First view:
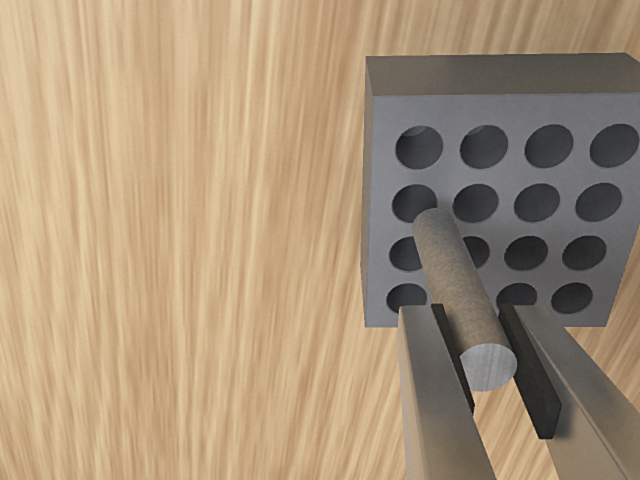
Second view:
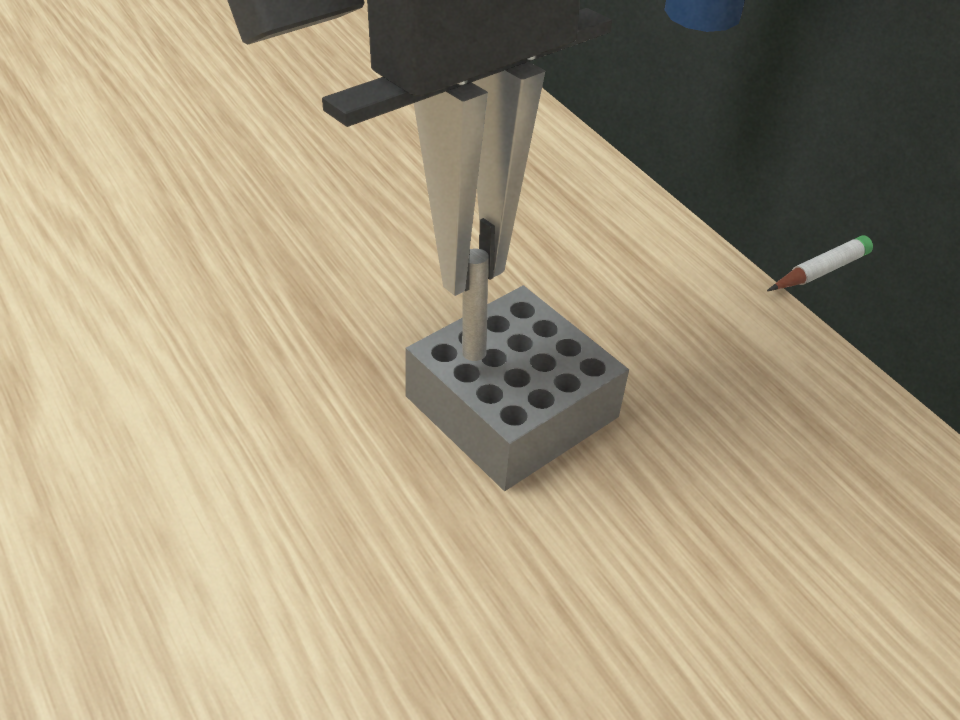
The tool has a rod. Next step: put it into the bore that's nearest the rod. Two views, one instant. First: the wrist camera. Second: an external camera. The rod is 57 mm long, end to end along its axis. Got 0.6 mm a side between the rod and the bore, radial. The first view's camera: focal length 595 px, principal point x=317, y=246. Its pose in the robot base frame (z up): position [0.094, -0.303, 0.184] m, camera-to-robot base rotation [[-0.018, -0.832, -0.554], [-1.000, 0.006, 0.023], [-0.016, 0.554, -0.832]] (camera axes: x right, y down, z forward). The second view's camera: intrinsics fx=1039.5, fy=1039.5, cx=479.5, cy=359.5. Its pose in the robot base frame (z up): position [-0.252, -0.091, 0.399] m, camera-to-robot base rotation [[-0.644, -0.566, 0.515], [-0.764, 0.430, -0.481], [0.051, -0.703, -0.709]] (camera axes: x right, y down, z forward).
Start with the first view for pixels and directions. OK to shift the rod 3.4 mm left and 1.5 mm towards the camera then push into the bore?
Not yet. Tilt the rod's tail end 2° left and 4° away from the camera, pivoting on its tip. Then make that move, and slide it straight in.
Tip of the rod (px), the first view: x=433, y=227
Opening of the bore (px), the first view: x=414, y=204
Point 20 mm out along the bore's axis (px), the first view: x=424, y=243
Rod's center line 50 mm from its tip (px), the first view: x=476, y=345
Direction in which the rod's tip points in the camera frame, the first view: [0.00, -0.49, 0.87]
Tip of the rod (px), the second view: x=474, y=353
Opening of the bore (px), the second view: x=466, y=372
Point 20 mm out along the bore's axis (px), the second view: x=468, y=343
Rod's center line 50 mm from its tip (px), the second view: x=475, y=268
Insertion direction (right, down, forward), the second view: [-0.05, 0.70, 0.71]
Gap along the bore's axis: 11.6 mm
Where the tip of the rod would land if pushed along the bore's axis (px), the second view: x=473, y=369
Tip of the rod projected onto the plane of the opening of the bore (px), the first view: x=427, y=206
